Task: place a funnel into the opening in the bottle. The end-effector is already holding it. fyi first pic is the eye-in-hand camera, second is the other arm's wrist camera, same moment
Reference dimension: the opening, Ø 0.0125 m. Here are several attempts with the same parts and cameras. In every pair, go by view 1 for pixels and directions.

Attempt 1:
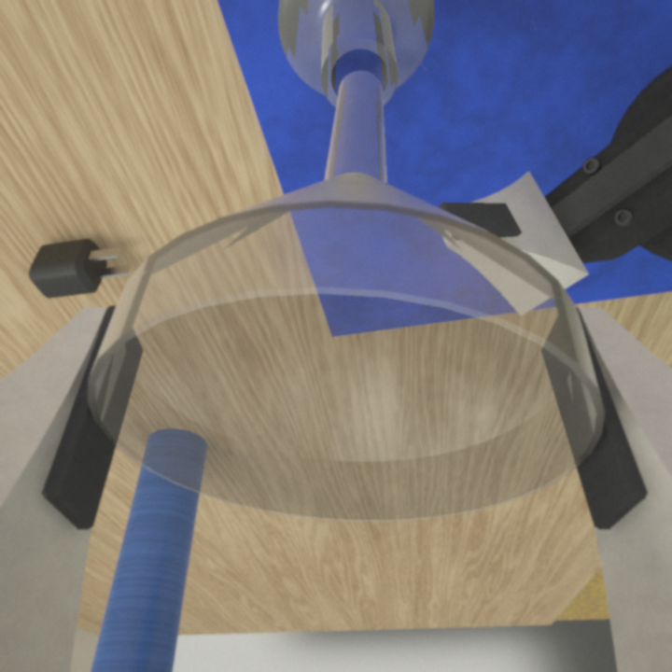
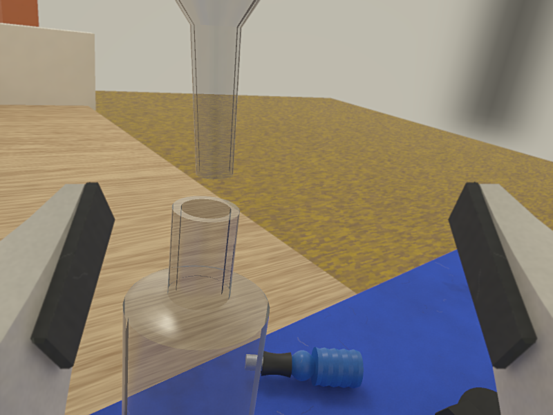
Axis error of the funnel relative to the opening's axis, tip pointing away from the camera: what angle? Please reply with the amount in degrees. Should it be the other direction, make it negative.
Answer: -3
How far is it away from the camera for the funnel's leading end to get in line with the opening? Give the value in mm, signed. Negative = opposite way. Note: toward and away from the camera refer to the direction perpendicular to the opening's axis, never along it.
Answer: 1.5
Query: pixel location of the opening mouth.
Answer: (359, 78)

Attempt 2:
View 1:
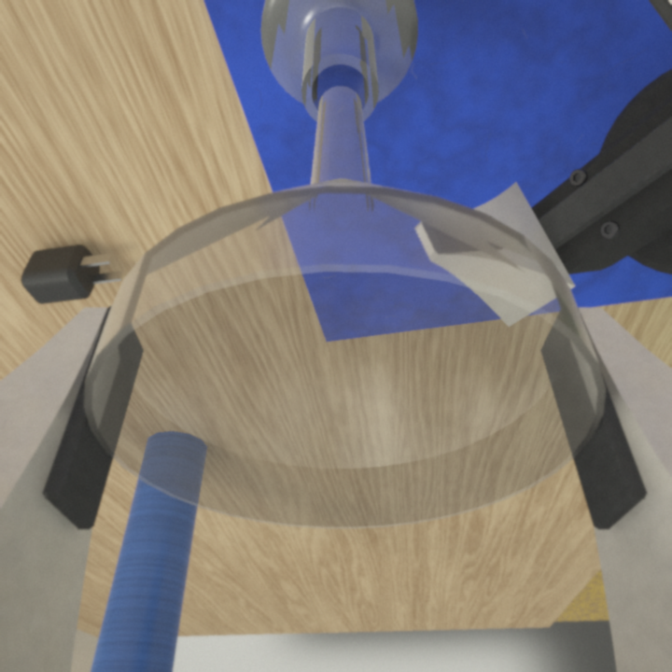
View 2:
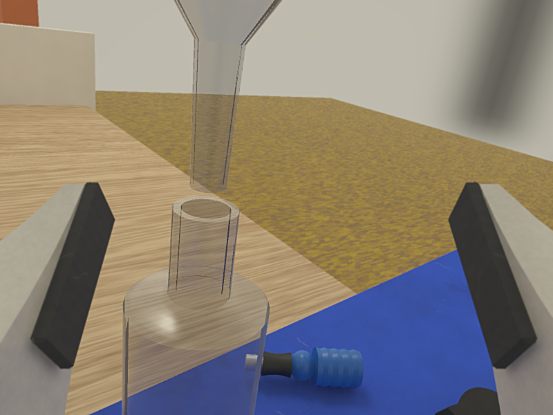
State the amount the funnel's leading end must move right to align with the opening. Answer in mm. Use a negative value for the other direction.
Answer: 0.0
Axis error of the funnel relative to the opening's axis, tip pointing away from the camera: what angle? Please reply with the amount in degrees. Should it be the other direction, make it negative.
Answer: 0
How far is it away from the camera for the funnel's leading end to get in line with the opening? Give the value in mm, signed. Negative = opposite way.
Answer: 0.0
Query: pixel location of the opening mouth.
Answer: (340, 93)

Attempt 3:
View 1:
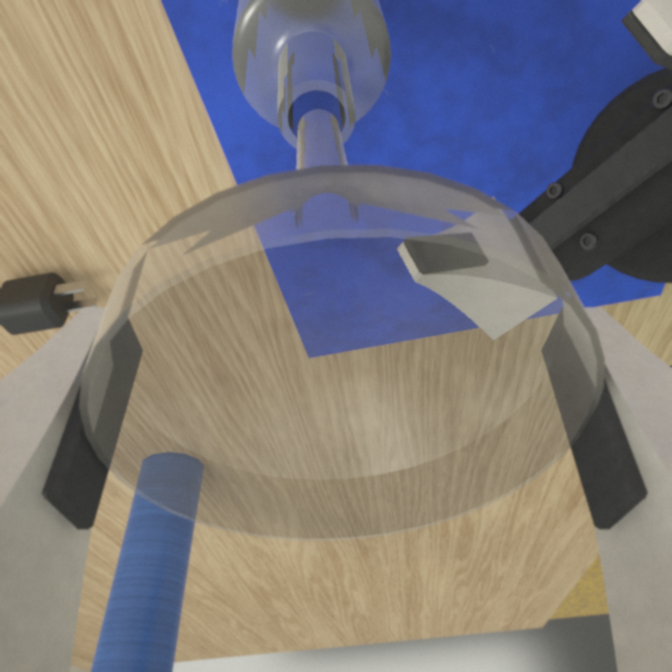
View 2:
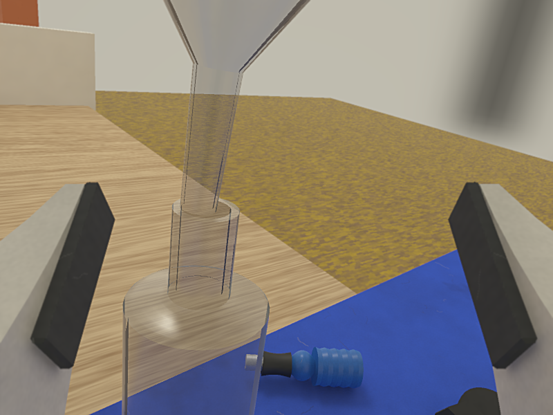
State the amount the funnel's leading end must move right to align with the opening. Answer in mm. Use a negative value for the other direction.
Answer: -0.2
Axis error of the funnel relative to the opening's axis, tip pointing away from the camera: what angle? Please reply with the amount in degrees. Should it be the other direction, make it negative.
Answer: 4
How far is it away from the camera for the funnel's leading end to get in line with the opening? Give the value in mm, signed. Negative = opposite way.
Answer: -2.3
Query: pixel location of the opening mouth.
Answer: (316, 118)

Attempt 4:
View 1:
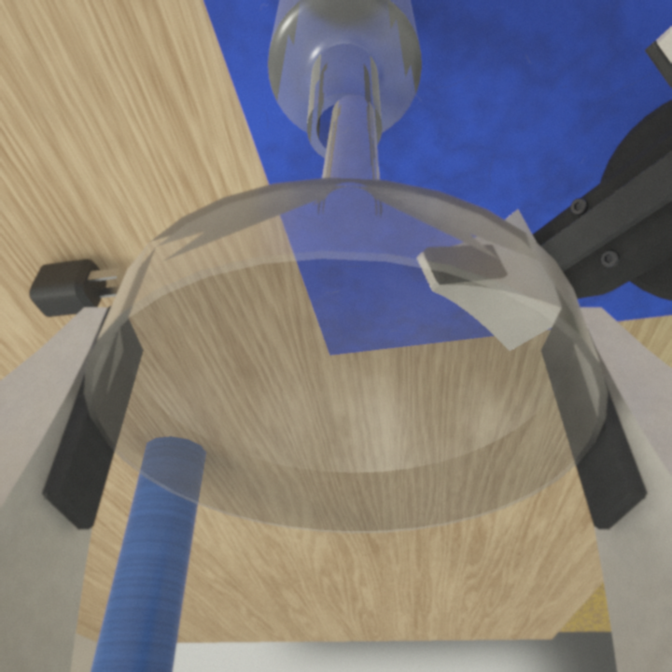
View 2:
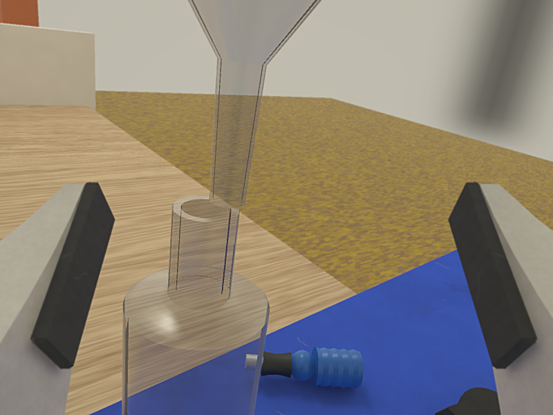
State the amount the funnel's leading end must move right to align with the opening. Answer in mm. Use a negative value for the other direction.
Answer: -1.9
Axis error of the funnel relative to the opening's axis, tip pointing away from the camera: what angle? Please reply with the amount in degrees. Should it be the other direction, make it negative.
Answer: 1
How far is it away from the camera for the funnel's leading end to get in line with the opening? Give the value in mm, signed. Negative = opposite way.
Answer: 4.6
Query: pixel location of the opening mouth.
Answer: (344, 130)

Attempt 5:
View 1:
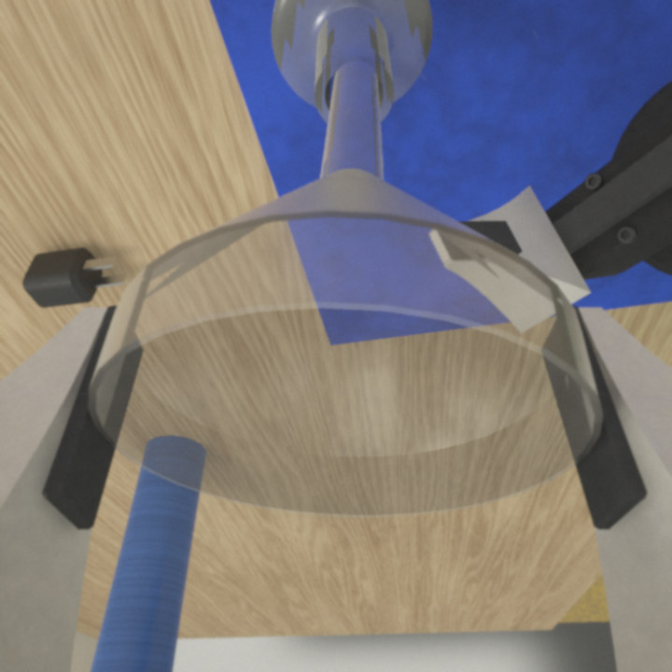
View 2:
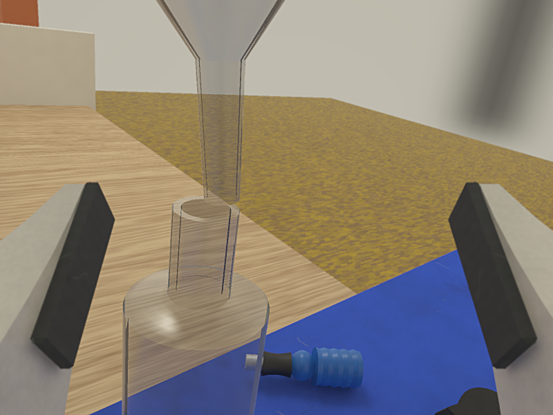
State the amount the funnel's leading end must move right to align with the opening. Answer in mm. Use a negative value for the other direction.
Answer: -0.5
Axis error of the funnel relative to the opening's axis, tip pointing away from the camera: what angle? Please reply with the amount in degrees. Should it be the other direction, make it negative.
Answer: -5
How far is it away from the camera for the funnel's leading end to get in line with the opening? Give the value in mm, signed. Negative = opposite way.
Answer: 3.9
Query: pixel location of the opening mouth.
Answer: (354, 96)
